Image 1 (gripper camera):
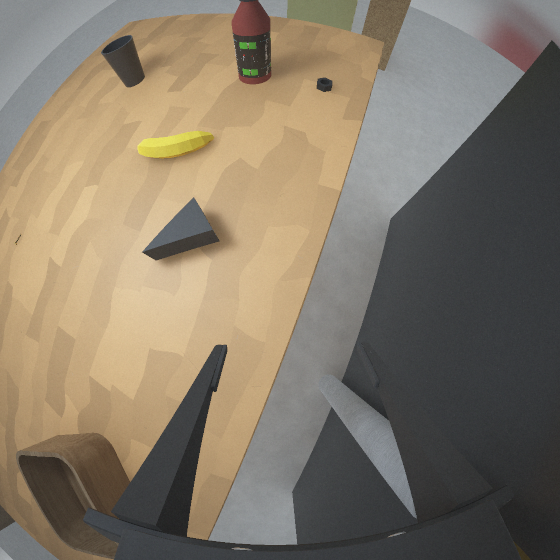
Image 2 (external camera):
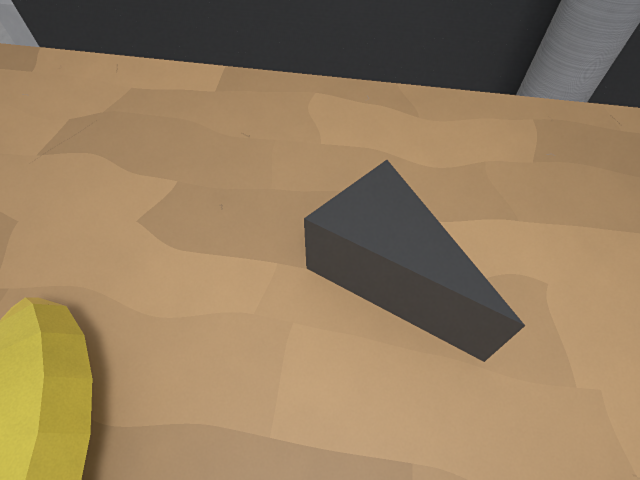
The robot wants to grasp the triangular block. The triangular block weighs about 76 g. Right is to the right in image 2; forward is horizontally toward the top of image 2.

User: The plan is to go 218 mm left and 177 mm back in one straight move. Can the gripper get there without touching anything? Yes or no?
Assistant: Yes
